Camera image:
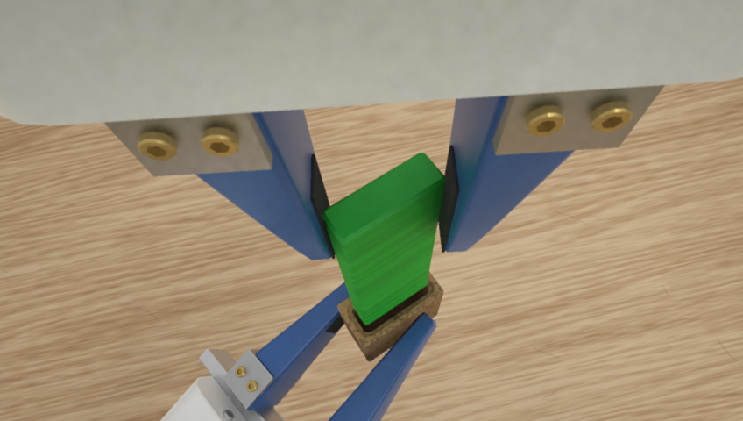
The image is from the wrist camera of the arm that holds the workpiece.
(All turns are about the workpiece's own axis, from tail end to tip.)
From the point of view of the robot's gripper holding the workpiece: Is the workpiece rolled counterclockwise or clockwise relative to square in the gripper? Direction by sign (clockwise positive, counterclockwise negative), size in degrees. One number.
-31
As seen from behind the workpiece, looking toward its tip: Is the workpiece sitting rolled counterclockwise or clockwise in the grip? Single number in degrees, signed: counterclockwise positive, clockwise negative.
31
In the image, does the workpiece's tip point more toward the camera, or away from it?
Away
